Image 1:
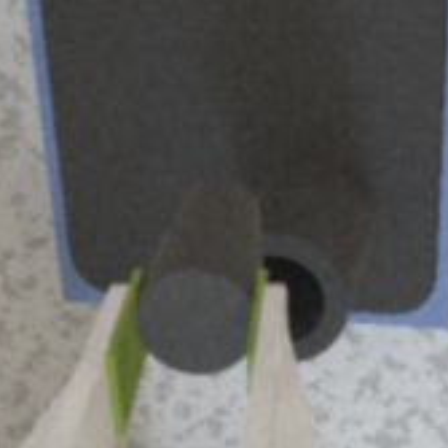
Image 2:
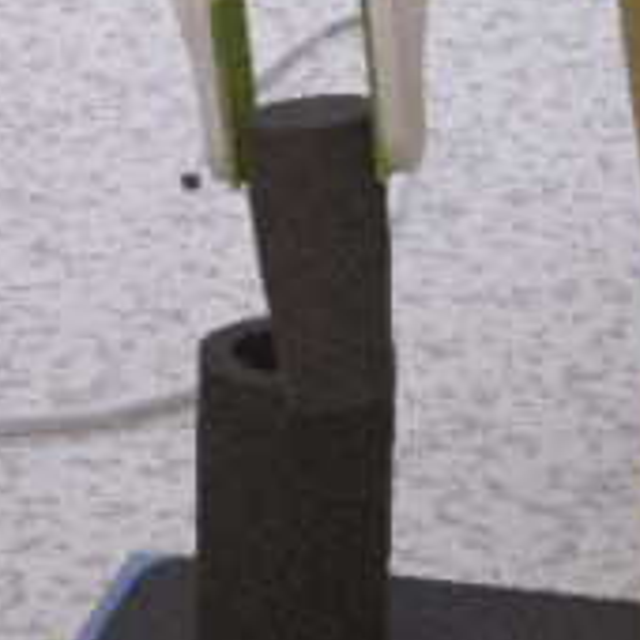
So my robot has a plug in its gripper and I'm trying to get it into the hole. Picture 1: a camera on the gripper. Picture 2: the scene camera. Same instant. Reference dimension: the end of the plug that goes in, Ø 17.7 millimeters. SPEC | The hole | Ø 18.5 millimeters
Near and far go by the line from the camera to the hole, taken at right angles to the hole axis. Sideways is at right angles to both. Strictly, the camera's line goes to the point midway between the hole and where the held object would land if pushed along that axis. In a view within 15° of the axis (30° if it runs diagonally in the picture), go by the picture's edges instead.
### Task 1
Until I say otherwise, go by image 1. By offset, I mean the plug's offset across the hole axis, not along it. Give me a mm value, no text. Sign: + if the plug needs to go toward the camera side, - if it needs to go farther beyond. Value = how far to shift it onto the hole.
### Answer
-11.1
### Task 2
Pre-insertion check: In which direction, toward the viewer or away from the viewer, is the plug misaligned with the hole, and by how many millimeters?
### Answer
Toward the viewer, 11.1 mm
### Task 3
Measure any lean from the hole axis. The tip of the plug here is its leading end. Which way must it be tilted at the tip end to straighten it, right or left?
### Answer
right
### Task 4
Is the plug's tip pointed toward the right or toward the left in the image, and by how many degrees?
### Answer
Toward the left, 9°
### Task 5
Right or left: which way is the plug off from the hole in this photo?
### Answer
It's off to the left.
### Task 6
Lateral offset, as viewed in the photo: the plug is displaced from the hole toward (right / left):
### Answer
Left
